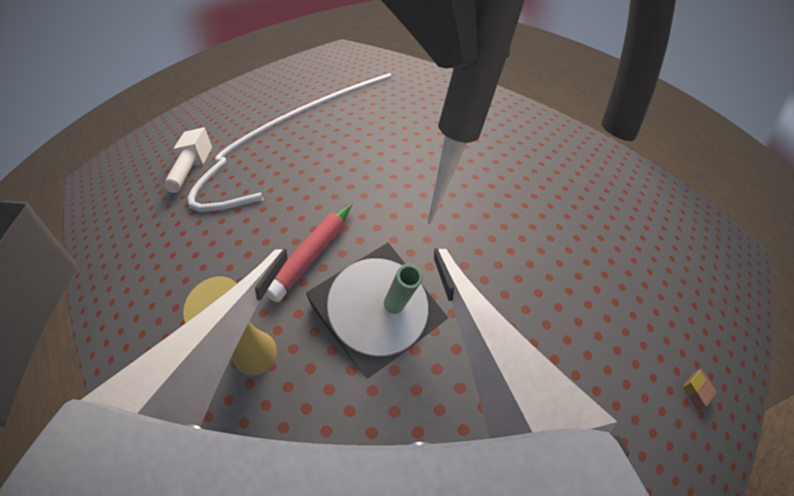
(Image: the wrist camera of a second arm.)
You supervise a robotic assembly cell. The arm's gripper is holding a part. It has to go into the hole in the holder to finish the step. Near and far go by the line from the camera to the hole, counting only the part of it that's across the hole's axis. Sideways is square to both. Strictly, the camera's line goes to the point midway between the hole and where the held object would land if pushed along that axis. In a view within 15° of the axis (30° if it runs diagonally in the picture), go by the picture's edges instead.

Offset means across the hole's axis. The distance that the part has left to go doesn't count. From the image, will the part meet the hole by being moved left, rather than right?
No
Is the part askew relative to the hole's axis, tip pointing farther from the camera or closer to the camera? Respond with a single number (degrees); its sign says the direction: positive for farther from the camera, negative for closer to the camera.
-16
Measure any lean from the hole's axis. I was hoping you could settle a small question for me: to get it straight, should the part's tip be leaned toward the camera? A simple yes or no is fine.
No
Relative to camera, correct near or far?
Near
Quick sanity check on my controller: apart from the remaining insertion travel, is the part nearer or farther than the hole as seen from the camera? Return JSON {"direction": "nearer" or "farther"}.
{"direction": "farther"}
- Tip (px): x=429, y=223
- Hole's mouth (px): x=409, y=275
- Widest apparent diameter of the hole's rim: 20 px
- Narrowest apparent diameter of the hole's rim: 18 px
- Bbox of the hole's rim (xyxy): [399, 266, 419, 285]
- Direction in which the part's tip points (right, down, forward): [-0.17, 0.68, 0.71]
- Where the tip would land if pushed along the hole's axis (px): x=408, y=265
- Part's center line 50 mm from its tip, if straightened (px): x=481, y=116
